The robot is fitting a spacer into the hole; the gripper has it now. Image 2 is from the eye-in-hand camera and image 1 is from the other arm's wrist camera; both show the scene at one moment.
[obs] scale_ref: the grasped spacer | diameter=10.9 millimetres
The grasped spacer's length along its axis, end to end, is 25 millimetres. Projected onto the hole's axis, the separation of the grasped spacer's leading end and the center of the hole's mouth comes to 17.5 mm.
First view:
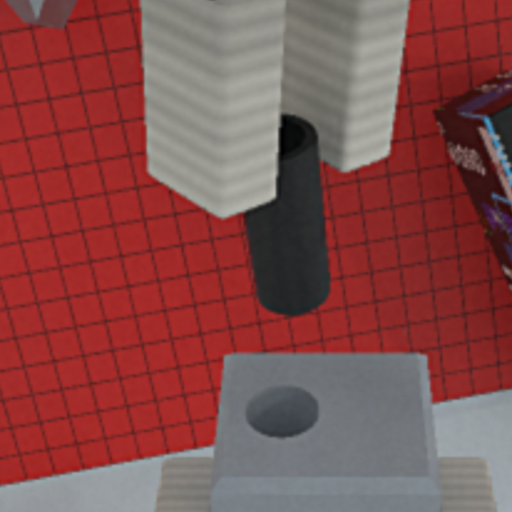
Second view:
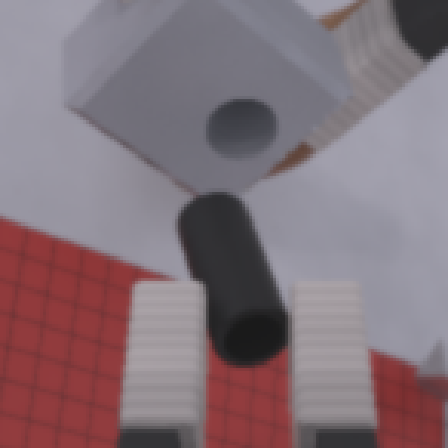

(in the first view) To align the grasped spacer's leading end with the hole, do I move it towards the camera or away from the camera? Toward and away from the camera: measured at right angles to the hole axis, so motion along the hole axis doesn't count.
towards

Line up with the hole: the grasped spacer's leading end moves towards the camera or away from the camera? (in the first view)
towards
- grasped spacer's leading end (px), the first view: (293, 289)
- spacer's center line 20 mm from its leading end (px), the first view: (278, 171)
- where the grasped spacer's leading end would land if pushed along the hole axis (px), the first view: (296, 379)

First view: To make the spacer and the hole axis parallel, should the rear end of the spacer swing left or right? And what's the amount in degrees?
right, 4.4°

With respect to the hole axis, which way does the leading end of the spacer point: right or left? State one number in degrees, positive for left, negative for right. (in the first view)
-4.4

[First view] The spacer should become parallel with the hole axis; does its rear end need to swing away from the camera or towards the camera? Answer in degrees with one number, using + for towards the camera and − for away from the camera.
-5.2

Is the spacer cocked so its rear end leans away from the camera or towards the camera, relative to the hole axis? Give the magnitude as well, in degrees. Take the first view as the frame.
towards, 5.2°
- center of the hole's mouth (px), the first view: (282, 410)
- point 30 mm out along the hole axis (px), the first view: (274, 243)
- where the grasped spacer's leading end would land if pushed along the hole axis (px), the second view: (202, 151)
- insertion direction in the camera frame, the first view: [0.00, 0.69, 0.73]
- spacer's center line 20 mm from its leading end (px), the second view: (244, 313)
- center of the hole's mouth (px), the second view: (241, 129)
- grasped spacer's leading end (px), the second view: (212, 222)
